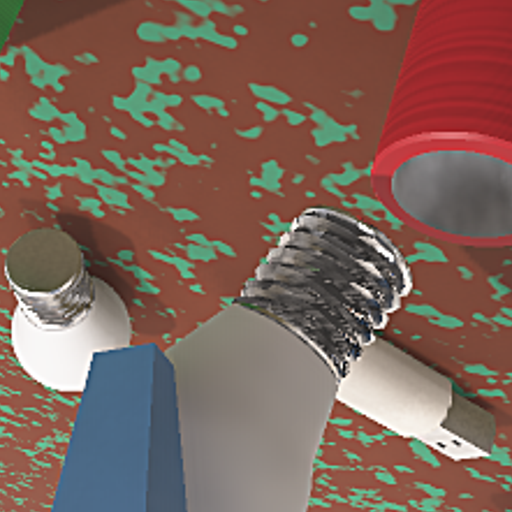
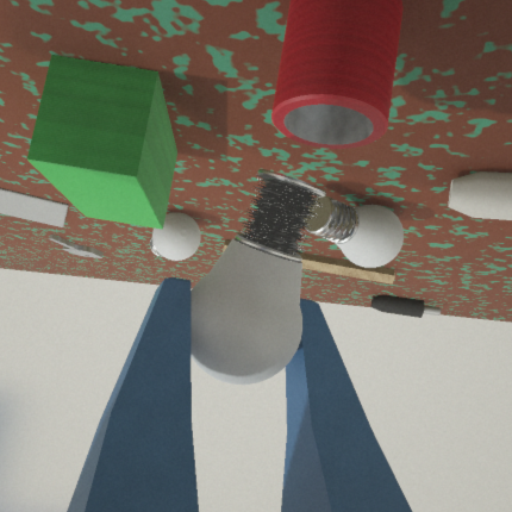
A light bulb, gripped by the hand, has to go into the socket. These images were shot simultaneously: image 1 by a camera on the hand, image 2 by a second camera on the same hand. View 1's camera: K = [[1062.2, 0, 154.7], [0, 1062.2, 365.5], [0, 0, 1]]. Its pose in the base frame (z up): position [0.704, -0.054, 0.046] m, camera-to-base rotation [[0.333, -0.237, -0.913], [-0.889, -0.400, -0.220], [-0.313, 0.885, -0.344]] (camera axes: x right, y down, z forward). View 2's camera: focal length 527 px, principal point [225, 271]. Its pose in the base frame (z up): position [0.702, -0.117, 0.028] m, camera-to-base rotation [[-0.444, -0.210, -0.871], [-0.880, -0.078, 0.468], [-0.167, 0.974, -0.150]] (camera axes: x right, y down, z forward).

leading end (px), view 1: [357, 248]
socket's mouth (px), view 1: [465, 196]
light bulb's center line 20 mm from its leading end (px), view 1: [224, 424]
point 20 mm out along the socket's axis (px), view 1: [413, 401]
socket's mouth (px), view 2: [327, 126]
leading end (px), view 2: [292, 180]
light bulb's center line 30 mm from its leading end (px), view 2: [231, 351]
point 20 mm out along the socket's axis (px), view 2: [308, 257]
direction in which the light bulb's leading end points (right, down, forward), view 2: [0.32, -0.94, -0.14]
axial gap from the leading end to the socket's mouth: 6.5 mm
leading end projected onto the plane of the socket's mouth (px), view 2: [298, 142]
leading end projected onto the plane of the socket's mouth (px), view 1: [375, 187]

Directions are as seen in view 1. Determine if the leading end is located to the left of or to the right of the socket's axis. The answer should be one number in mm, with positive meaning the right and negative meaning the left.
-7.8

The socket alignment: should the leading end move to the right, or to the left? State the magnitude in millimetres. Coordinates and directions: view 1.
right, 7.8 mm

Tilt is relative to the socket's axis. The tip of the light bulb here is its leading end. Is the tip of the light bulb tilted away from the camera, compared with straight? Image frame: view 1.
No

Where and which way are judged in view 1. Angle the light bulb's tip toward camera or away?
away

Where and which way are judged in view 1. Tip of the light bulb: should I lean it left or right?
Left.

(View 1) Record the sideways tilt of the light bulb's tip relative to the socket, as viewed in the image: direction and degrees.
Right, 19°

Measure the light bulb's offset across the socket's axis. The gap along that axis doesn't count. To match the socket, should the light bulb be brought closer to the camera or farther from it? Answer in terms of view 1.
Closer

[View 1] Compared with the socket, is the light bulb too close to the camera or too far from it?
Too far

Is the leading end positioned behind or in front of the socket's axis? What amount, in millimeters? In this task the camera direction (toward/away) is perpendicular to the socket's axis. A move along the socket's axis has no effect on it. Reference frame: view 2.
behind, 6.9 mm

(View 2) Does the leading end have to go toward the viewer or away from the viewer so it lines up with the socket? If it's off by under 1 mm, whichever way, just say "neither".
toward
